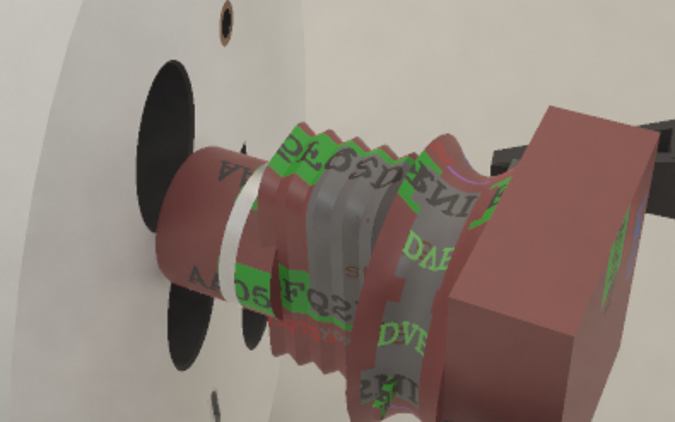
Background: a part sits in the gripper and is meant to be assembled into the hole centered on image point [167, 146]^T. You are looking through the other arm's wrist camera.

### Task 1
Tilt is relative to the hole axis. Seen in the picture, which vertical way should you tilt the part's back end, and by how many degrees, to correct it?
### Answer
Up, 9°
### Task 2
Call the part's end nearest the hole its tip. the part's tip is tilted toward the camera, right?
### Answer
no
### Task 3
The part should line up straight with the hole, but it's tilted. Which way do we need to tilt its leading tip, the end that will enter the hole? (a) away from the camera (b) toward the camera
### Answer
b
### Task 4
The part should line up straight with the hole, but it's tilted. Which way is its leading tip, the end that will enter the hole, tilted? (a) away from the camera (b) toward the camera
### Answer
a
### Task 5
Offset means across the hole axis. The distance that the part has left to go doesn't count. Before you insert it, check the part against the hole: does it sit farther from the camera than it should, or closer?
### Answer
Farther
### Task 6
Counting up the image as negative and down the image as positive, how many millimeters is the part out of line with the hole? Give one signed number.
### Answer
+12.6 mm
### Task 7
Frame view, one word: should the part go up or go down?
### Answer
up
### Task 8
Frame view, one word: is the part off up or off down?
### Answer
down
